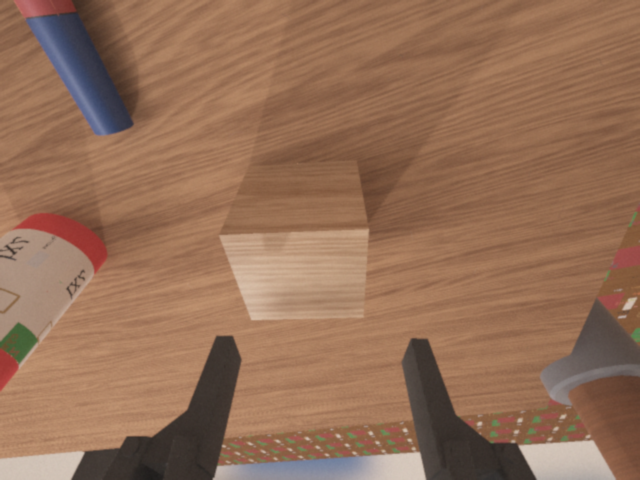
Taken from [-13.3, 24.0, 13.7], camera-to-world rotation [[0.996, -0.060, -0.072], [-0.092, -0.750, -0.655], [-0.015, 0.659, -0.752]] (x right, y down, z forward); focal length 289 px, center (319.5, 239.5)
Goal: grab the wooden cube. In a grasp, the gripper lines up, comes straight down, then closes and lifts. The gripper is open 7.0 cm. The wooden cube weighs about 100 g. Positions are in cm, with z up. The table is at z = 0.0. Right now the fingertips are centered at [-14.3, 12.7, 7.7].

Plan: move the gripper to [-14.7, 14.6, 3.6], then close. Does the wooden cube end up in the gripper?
Yes.
